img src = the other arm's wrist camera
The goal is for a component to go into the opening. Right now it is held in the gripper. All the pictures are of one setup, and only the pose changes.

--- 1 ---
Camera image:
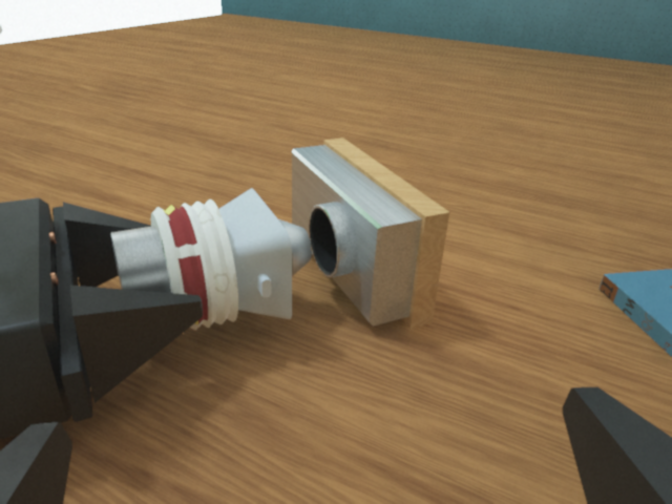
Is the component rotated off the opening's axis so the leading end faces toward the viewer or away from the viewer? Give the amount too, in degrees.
0.0 deg
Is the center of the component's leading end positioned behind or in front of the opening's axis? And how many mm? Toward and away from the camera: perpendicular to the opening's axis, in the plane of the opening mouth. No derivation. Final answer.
0.0 mm
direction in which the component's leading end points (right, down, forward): [0.90, -0.18, 0.39]

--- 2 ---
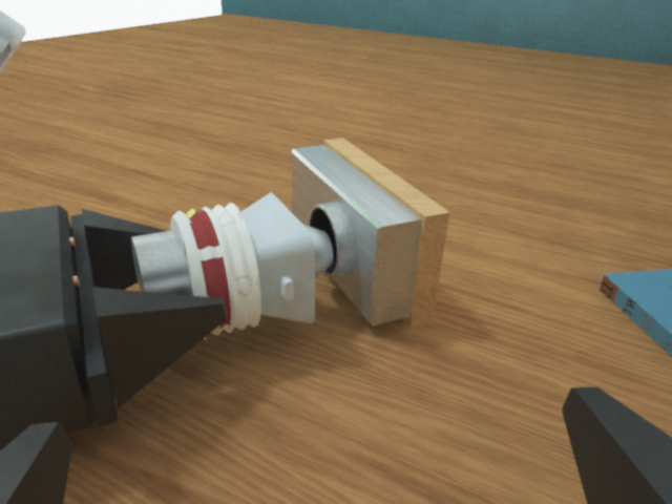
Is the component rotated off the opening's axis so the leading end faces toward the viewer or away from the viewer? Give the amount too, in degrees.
0.0 deg
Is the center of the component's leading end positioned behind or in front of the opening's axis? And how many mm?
in front, 7.1 mm
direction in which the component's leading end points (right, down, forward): [0.90, -0.18, 0.39]

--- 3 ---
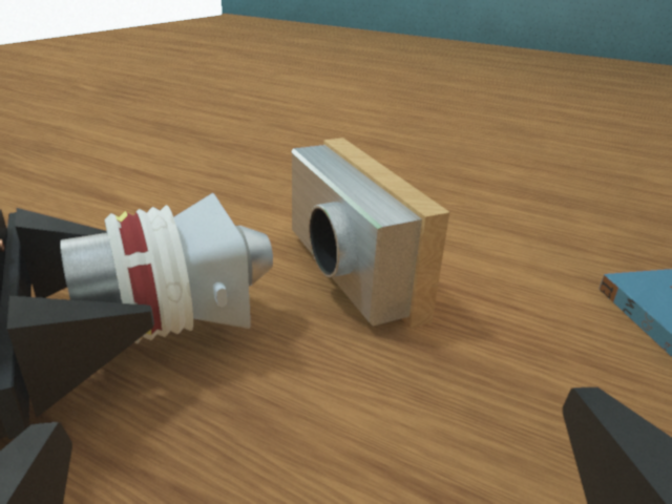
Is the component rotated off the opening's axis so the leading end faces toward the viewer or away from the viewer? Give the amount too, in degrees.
0.0 deg
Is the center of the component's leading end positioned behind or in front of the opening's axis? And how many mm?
behind, 0.4 mm
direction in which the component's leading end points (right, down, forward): [0.90, -0.18, 0.39]

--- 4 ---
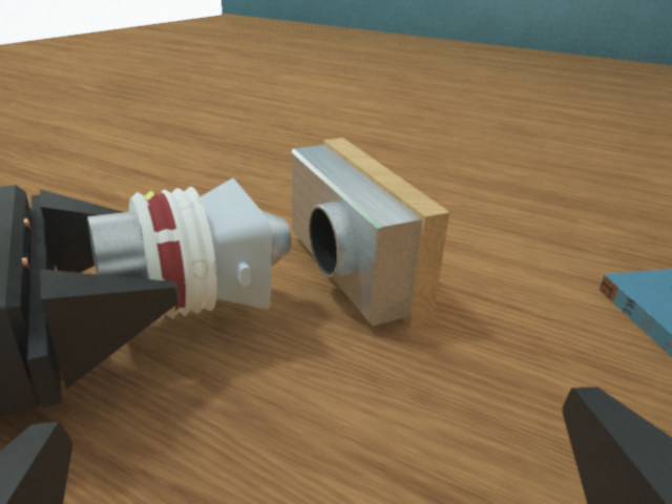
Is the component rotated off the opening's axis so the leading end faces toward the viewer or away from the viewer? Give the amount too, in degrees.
away, 2.6 deg
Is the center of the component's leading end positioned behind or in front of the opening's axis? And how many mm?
behind, 3.1 mm
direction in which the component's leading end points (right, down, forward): [0.89, -0.16, 0.43]

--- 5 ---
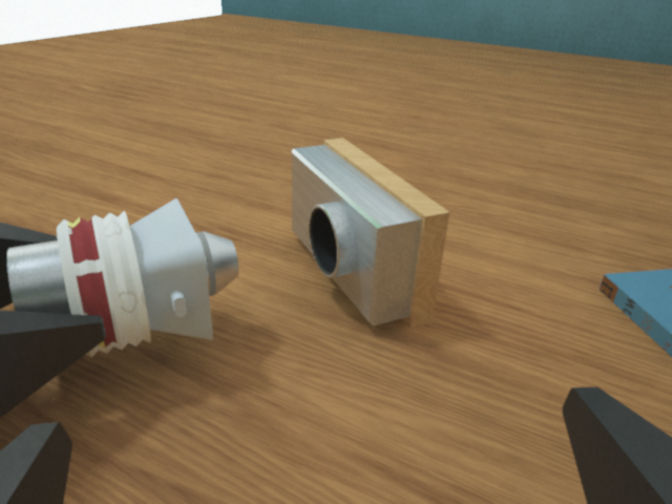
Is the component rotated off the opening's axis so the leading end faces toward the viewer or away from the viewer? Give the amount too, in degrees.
away, 0.1 deg
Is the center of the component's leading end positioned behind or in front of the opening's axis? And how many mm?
in front, 5.4 mm
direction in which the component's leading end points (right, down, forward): [0.90, -0.18, 0.39]

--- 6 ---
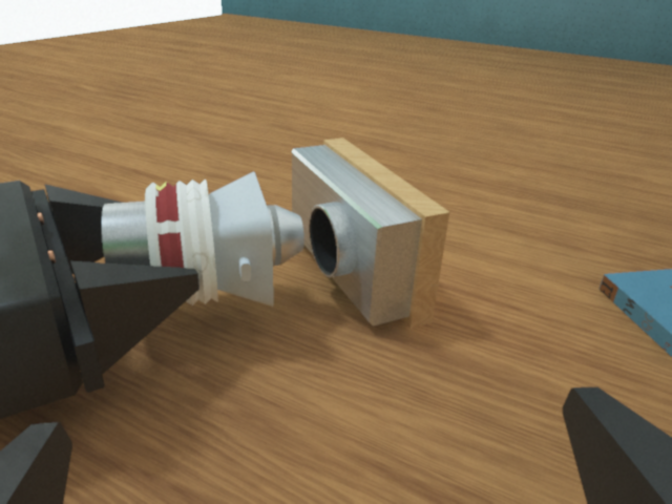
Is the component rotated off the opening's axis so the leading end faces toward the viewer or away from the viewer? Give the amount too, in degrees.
toward, 8.8 deg
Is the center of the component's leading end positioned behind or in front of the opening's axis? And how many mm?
in front, 3.6 mm
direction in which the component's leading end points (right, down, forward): [0.96, -0.10, 0.24]

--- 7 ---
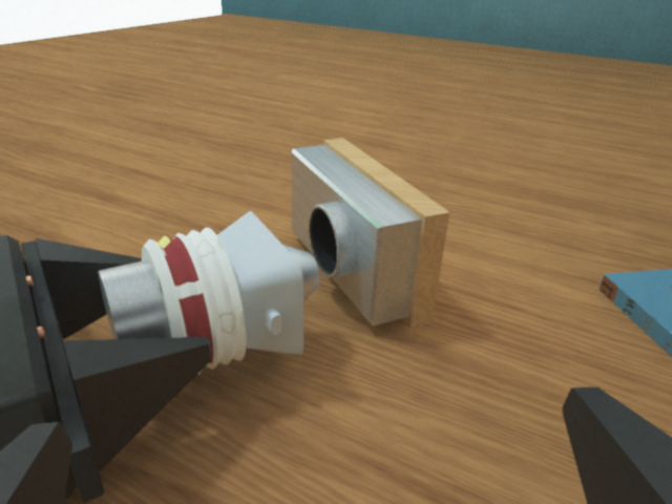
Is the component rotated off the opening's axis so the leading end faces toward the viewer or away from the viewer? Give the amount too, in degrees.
away, 3.0 deg
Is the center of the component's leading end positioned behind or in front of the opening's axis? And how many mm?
in front, 19.8 mm
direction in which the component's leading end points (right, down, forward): [0.87, -0.22, 0.43]

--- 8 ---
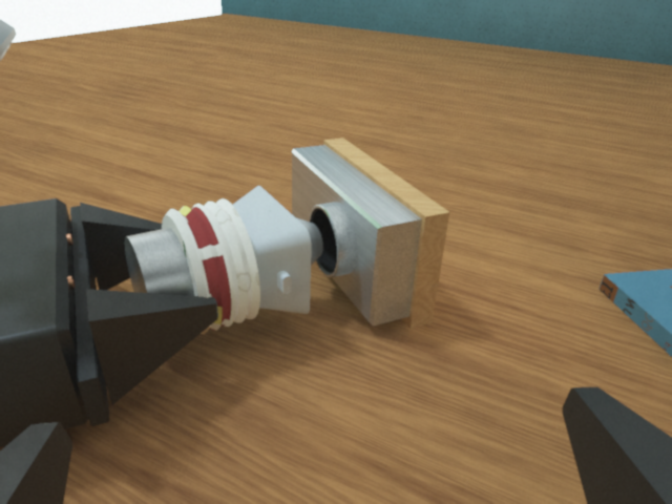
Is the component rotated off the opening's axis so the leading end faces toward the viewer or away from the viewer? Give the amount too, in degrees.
away, 4.8 deg
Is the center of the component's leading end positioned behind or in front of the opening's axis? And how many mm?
behind, 1.6 mm
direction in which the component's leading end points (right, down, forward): [0.86, -0.23, 0.46]
